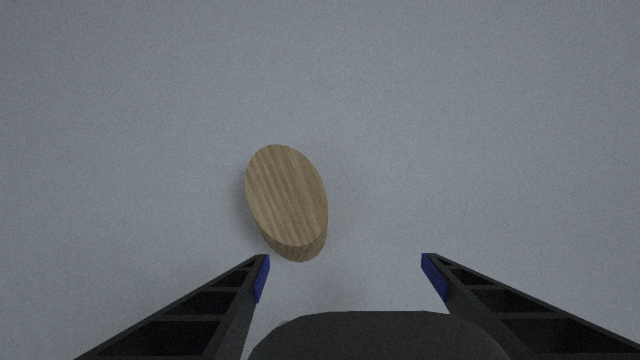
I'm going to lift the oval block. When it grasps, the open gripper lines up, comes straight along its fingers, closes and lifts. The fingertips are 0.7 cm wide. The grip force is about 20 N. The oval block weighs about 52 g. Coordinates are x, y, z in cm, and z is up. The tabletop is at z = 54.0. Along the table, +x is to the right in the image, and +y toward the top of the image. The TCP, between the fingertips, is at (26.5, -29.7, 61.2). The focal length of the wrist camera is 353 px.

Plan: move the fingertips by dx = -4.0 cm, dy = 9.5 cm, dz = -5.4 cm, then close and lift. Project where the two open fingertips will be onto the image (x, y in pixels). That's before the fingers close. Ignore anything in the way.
(233, 151) and (326, 151)

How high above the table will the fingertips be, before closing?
1.8 cm

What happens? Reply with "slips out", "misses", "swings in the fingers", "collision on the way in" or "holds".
slips out

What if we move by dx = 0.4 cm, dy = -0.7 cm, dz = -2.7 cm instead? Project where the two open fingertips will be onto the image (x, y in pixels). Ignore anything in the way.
(284, 292) and (418, 291)

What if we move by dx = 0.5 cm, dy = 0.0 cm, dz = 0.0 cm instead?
(282, 261) and (433, 260)
